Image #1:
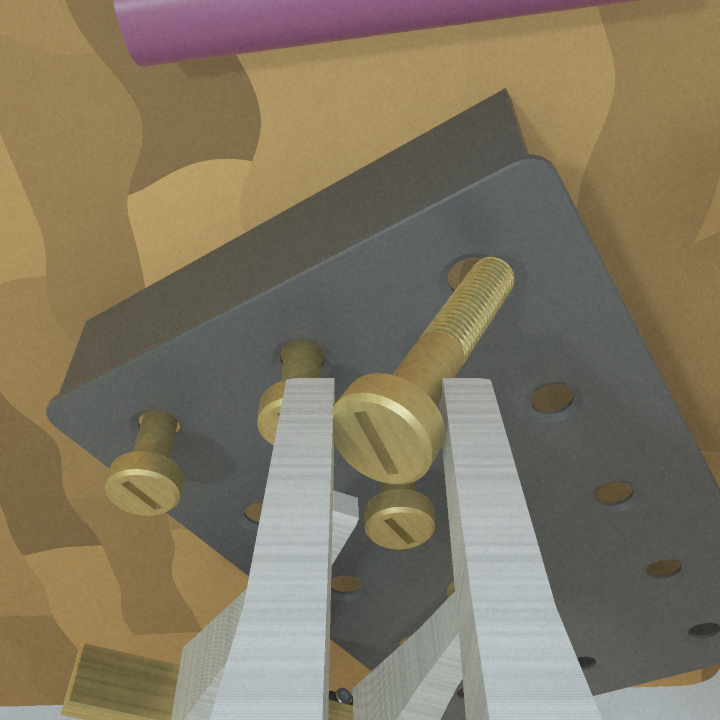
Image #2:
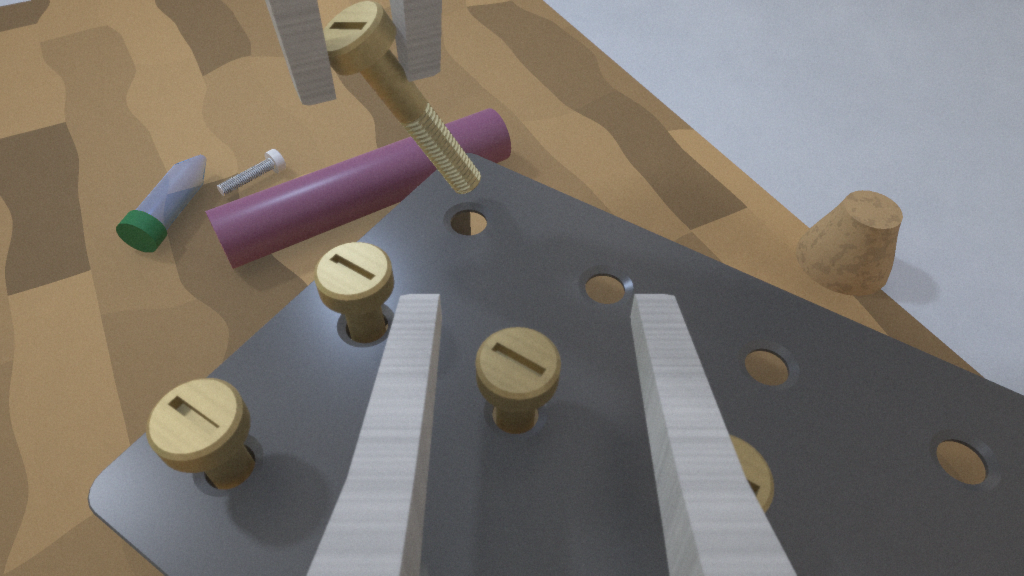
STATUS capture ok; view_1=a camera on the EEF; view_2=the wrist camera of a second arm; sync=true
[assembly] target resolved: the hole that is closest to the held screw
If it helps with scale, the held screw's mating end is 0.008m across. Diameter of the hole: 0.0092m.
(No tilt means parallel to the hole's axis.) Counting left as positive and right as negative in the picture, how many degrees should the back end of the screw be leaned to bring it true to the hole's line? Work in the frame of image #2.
-27°

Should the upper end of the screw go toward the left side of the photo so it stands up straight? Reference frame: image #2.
No

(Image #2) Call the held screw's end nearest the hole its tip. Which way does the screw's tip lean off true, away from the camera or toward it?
Away

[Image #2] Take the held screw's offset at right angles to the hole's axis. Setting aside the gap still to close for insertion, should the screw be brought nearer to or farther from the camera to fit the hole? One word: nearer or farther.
nearer

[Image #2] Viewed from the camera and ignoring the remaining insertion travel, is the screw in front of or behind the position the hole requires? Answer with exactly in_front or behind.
behind

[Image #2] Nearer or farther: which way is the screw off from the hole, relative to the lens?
Farther
